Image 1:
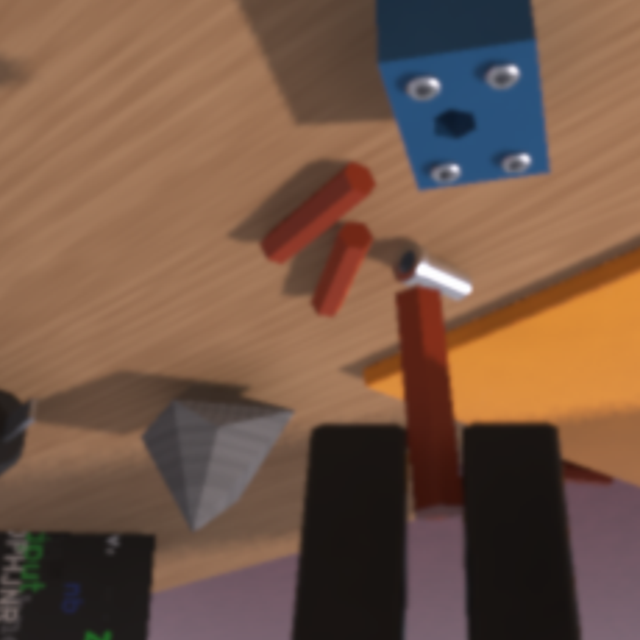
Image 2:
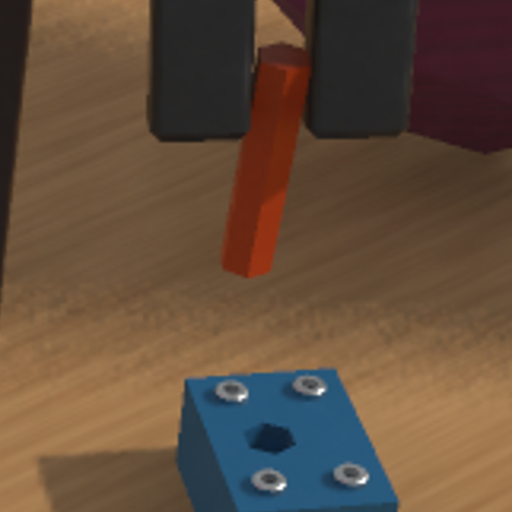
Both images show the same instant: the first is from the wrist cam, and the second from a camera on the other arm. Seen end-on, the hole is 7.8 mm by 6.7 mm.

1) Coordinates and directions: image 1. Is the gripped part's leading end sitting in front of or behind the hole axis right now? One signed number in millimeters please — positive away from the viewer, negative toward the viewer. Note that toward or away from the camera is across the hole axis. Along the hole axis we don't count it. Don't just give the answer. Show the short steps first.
Image 1: tip at (417, 297), hole at (453, 124)
Image 2: tip at (245, 263), hole at (269, 438)
Let g be the gap along the axis, d the offset away from image 1's camera, and s the offset to the right in image 1
s ≈ -6.9 mm
In image 1 it looks 23.6 mm out along the axis: 0.79 g + 0.62 d + 0.02 s = 23.6
In image 2 it looks 23.0 mm out along the axis: 0.81 g - 0.57 d + 0.12 s = 23.0
Solving: g = 29.7 mm, d = 0.4 mm
Answer: 0.4
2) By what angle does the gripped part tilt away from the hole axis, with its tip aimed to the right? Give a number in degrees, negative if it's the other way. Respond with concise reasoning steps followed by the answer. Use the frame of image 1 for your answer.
Tip at (417, 297)
30 mm back along its center line: (438, 504)
If it were straight, that would be at (428, 503)
The difference has a component of 10.3 px to the right
At about 7.81 px/mm, that's 10.3 / 7.81 = 1.3 mm
Its back end leans asin(1.3 / 30) = 2° that way, so its tip points to the left
Answer: -2
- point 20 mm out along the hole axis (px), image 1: (461, 234)
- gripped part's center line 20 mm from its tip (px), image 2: (270, 133)
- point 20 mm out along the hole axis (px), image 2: (287, 321)
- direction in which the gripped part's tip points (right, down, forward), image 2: [-0.03, 0.73, 0.68]
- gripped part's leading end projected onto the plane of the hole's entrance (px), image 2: (221, 440)
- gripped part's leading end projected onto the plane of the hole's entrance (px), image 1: (409, 128)
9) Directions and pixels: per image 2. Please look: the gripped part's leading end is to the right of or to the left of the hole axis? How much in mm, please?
6.6 mm left
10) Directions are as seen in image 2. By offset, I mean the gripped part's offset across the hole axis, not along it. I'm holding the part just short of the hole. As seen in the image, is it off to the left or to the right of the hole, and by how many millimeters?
To the left, 6.6 mm
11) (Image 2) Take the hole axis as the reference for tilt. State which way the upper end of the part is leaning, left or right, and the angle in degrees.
Right, 3 degrees
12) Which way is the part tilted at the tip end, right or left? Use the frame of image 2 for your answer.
Left
